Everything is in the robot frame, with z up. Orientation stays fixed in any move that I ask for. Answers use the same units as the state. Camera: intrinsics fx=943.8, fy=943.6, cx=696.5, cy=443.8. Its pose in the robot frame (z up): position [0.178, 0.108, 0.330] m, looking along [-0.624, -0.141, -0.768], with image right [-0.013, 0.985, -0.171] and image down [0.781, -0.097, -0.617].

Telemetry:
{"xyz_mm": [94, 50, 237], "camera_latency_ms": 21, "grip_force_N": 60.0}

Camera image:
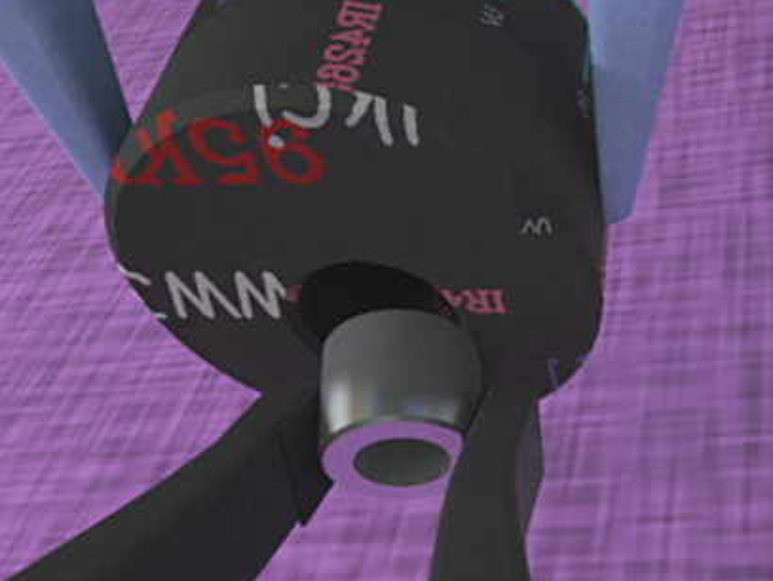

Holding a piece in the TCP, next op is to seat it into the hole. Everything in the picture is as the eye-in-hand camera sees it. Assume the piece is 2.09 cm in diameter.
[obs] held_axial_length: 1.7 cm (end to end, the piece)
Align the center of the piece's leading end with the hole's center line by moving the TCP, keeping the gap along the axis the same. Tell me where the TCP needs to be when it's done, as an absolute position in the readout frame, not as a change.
[94, 48, 241]

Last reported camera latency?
21 ms
